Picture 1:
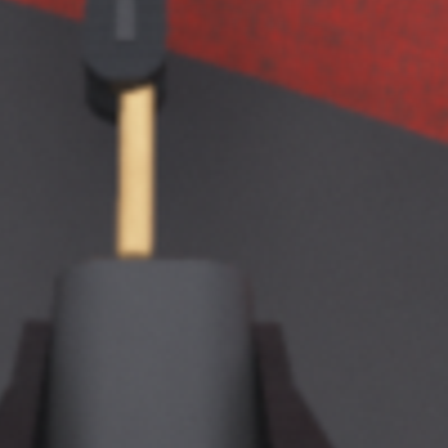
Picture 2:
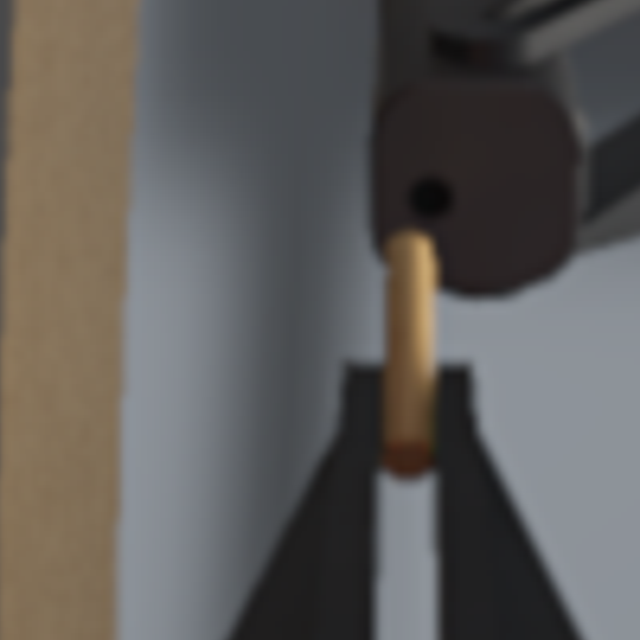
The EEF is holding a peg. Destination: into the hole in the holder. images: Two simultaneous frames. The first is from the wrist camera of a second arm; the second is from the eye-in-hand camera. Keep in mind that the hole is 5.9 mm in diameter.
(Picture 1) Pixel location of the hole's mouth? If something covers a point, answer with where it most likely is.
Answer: (144, 318)
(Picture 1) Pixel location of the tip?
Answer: (134, 257)
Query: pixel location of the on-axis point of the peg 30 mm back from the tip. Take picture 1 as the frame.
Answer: (137, 101)
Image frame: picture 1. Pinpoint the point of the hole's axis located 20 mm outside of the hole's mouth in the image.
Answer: (145, 203)
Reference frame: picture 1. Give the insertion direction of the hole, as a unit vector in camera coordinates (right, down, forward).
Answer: [0.01, 0.86, -0.51]
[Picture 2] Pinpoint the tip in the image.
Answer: (408, 252)
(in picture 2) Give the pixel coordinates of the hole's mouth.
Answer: (431, 198)
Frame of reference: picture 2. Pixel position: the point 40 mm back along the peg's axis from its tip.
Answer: (407, 432)
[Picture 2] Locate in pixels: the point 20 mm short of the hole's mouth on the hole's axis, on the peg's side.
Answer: (432, 270)
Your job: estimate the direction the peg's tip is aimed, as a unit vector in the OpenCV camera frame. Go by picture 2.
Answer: [0.01, -0.40, 0.92]
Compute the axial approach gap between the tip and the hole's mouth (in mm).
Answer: 11.9 mm
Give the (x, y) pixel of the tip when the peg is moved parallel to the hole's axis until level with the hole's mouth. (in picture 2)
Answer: (408, 210)
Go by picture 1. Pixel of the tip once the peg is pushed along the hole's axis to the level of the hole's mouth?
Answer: (133, 326)
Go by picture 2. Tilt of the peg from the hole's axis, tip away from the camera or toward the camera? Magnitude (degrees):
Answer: 0°
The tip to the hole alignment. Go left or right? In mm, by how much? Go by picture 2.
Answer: right, 2.7 mm
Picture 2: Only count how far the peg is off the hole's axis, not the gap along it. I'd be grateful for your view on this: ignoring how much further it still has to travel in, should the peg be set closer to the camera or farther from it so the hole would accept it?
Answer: closer
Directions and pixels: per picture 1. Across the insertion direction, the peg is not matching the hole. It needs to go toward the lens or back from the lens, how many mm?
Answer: Toward the lens, 2.7 mm.
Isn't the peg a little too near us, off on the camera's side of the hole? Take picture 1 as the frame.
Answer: No
